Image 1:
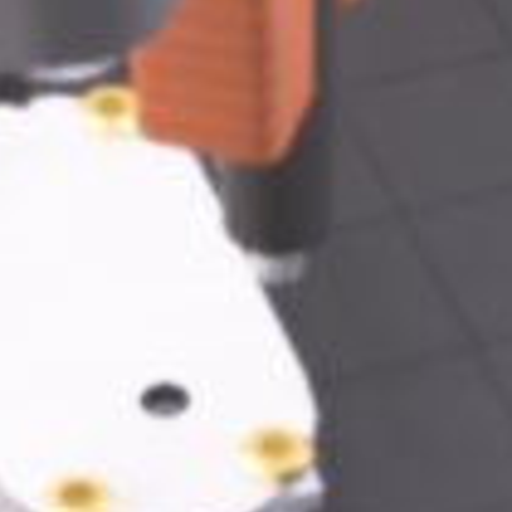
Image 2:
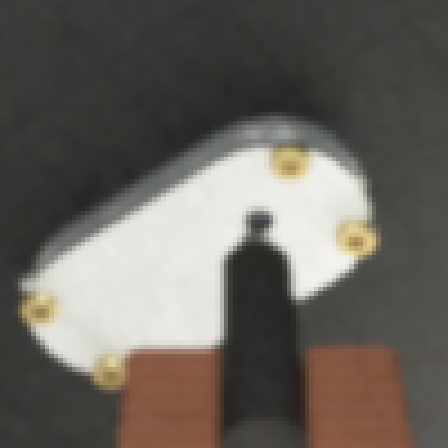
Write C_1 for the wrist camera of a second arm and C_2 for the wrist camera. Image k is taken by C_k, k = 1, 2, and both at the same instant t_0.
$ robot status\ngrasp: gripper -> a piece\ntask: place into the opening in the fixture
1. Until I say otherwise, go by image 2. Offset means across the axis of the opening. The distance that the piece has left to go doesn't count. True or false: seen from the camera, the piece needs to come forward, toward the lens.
False
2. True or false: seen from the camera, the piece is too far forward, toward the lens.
True
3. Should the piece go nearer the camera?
No
